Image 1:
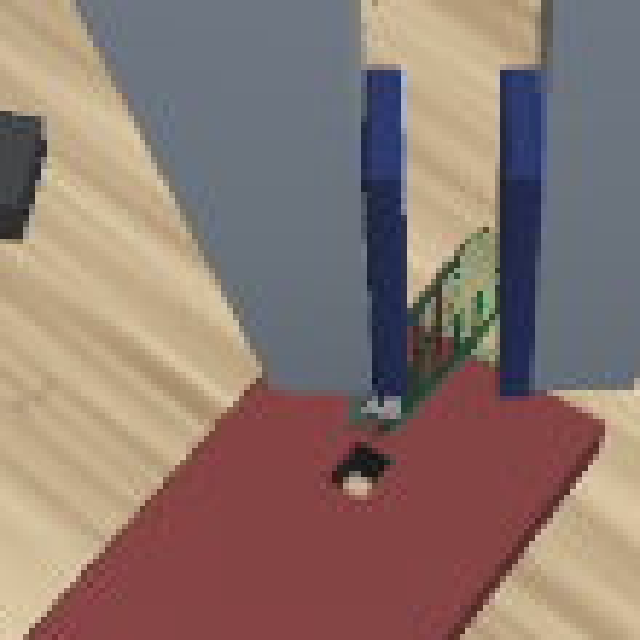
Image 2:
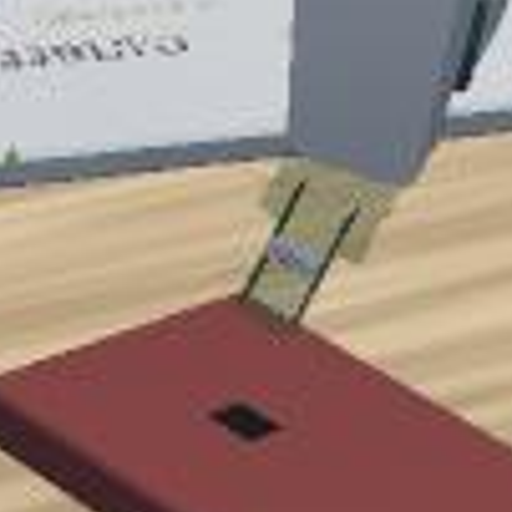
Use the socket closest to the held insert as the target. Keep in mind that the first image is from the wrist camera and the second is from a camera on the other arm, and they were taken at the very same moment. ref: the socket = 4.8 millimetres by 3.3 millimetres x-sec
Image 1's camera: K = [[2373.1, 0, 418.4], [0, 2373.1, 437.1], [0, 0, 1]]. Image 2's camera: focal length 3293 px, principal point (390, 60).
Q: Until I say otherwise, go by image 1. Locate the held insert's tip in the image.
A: (363, 412)
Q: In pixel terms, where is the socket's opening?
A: (360, 469)
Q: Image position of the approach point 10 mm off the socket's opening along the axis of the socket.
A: (369, 390)
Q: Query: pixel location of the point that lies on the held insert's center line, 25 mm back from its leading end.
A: (464, 301)
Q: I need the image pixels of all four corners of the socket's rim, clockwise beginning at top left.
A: (358, 440), (393, 459), (361, 498), (326, 479)
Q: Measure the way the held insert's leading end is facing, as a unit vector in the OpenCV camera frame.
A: [-0.29, 0.29, 0.91]
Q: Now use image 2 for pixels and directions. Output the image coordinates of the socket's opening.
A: (244, 421)
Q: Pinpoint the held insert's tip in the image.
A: (263, 321)
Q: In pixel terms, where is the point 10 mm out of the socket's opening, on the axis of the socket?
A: (253, 298)
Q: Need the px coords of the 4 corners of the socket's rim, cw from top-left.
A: (205, 415), (240, 402), (283, 428), (248, 442)
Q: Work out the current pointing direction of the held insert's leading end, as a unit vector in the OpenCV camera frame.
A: [-0.44, 0.86, 0.24]
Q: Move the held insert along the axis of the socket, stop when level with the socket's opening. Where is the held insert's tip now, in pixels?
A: (256, 426)
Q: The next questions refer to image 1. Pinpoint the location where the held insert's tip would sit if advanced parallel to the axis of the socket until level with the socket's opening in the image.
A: (355, 479)
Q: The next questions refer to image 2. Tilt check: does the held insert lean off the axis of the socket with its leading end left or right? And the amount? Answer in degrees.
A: Left, 22°
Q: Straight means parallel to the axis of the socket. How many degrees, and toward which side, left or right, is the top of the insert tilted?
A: 22 degrees, right
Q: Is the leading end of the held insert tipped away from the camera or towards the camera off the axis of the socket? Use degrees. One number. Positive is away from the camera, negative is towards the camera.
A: -7
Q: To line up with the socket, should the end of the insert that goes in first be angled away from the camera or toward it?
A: away
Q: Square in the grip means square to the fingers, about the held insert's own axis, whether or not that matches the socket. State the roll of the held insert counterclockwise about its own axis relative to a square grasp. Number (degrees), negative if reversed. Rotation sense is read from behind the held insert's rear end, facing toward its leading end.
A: -10
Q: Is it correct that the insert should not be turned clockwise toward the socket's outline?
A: No
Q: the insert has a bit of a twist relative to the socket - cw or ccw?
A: ccw
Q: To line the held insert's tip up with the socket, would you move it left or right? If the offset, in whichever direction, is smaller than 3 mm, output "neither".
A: neither
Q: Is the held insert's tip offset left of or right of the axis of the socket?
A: Right
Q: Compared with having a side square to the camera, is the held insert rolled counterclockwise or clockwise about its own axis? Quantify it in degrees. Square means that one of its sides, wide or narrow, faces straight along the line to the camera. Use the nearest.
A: Can't tell exactly from this view: somewhere between 35° clockwise and 6° counterclockwise. A closer look or another angle would help.
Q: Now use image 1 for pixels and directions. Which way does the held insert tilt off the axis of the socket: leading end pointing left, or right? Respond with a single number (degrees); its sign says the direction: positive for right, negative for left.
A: -13
